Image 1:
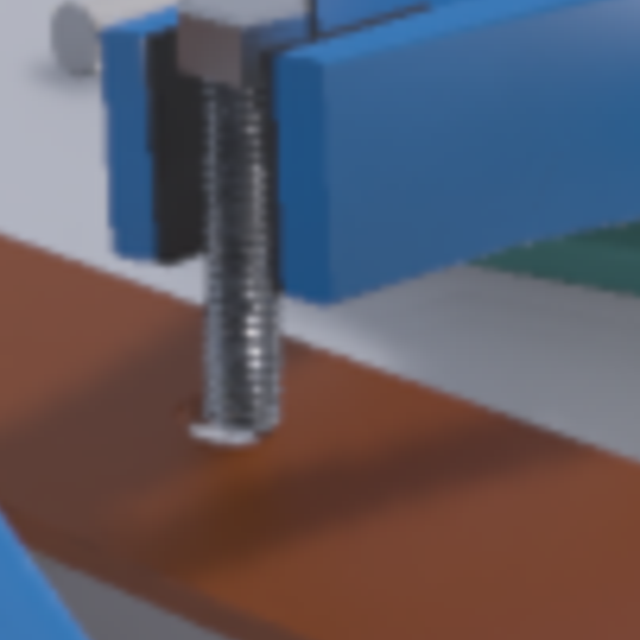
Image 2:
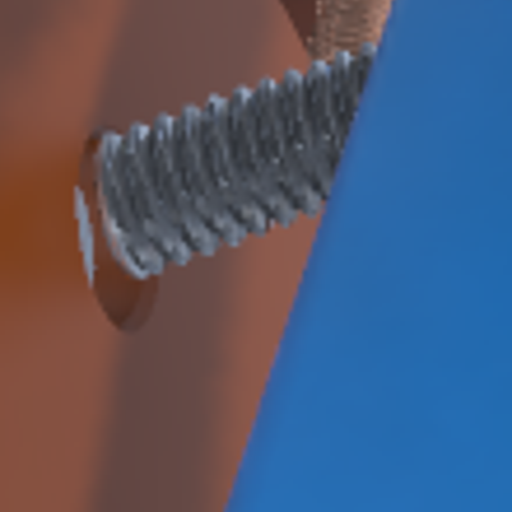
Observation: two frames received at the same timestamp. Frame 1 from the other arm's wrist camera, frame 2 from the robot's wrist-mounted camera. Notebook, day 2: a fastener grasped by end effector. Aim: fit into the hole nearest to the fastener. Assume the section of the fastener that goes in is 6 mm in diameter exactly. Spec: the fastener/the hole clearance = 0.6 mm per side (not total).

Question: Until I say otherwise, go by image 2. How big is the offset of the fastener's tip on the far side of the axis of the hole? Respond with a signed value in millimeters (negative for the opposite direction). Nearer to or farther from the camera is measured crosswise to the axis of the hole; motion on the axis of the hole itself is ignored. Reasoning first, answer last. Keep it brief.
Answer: Image 2: tip at [118, 208], hole at [119, 226]
Image 1: tip at [242, 416], hole at [225, 418]
Let g be the gap along the axis, d the offset away from image 2's camera, and s the offset downward in image 2
s ≈ -0.7 mm
In image 2 it looks 0.0 mm out along the axis: 0.93 g + 0.37 d = 0.0
In image 1 it looks 1.3 mm across the axis (right is positive): -0.97 d - 0.25 s = 1.3
Solving: g = 0.5 mm, d = -1.2 mm
Final answer: -1.2

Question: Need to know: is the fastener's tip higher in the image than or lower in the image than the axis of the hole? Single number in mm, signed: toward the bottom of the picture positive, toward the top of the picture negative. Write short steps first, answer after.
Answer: Tip at [118, 208], hole at [119, 226]
Gap along the axis ≈ 0.5 mm
Pushed straight in, it lands at [105, 211]
Its miss has a component of 18.5 px toward the top of the picture
Scale that way ≈ 25.92 px/mm
Offset = 18.5 / 25.92 = 0.7 mm
Final answer: -0.7

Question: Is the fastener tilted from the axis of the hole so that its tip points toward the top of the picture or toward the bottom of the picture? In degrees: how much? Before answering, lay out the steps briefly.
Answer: Tip at [118, 208]
10 mm back along its center line: [359, 121]
If it were straight, that would be at [358, 143]
The difference has a component of 21.4 px toward the top of the picture
At about 25.74 px/mm, that's 21.4 / 25.74 = 0.8 mm
Its rear end leans asin(0.8 / 10) = 5° that way, so its tip points toward the bottom of the picture
Final answer: down, 5°

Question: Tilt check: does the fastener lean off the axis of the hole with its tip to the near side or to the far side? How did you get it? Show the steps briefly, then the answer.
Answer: If it were straight, the fastener would be seen about 68° from end-on
It's seen about 74° from end-on
Its rear end leans 74 - 68 = 6° to the far side, so its tip points to the near side
Final answer: near side
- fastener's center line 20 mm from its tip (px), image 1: [243, 198]
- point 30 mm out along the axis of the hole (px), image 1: [258, 71]
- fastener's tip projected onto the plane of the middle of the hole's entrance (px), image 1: [242, 422]

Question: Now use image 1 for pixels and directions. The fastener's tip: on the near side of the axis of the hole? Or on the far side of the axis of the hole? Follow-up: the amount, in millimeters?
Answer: near side, 0.4 mm

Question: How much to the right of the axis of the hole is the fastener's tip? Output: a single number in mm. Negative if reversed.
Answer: 1.3
